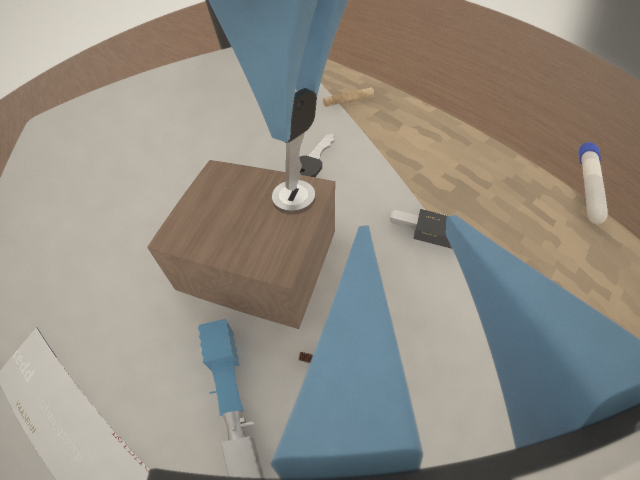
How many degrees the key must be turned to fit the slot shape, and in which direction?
23° counterclockwise
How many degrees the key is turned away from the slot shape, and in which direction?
23° clockwise
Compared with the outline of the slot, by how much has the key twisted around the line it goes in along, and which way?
Clockwise, 23°.
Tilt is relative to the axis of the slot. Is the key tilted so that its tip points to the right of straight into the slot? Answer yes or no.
no
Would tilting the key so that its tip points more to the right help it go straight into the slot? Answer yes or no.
yes
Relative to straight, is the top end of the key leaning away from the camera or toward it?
It leans 5 degrees toward the camera.
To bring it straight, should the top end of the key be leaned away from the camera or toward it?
Lean it 5 degrees away from the camera.
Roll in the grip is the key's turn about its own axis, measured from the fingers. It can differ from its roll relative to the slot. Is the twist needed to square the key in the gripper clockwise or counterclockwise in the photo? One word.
counterclockwise
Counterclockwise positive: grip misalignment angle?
-16°
